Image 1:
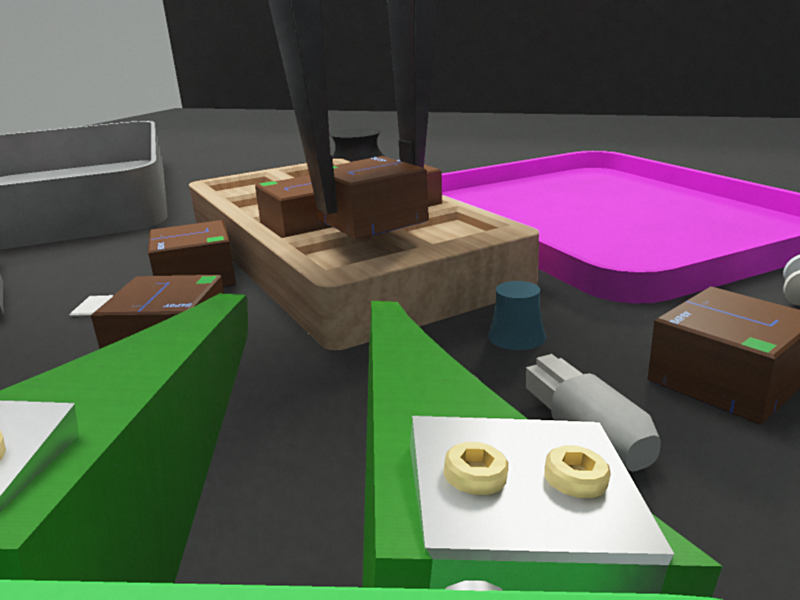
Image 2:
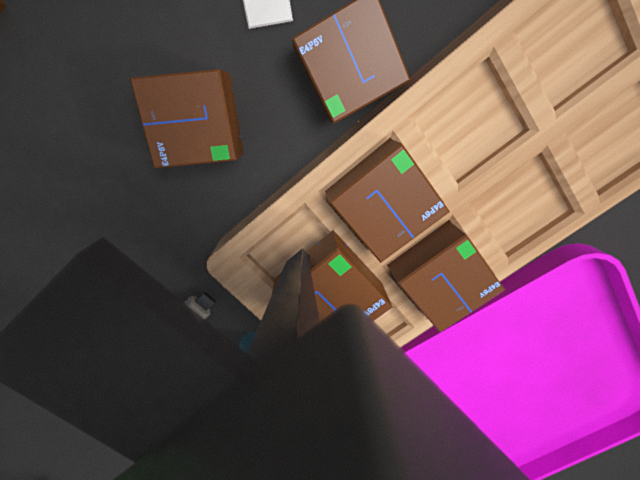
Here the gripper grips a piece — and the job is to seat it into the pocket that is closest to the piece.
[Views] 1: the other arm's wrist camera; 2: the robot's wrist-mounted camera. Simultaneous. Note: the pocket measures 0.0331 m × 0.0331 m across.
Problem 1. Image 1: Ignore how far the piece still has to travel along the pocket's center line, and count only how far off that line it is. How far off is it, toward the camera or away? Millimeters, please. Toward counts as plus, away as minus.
-10.2 mm
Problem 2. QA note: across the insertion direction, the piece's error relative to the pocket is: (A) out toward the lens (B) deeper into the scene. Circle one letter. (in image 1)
B
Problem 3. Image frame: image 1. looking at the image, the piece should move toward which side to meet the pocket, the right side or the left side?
the left side
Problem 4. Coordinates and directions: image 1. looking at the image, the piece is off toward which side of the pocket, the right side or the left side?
the right side
